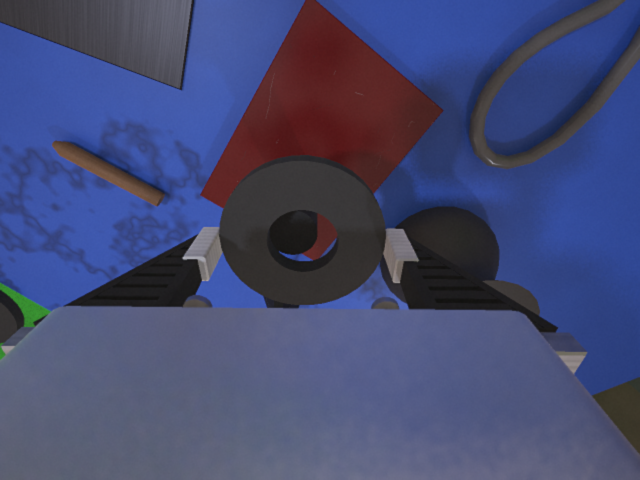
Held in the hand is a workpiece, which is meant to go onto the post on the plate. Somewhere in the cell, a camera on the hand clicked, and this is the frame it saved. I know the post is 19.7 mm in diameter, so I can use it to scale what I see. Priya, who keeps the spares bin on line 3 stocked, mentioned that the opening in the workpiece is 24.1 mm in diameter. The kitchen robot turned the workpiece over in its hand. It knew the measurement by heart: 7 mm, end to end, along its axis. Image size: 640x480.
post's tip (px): (291, 233)
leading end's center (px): (303, 233)
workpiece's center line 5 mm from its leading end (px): (302, 240)
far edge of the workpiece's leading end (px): (296, 293)
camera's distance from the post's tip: 11.8 cm
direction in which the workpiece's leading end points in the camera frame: [0.01, -0.50, 0.87]
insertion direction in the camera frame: [0.01, -0.50, 0.87]
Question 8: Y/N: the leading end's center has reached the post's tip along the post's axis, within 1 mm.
no
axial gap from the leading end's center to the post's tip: 7 mm
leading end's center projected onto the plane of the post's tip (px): (304, 223)
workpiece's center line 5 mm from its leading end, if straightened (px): (302, 240)
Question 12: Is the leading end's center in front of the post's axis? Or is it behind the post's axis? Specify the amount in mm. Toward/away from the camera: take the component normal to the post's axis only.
5 mm in front
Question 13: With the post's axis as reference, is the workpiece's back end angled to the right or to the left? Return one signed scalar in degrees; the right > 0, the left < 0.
0
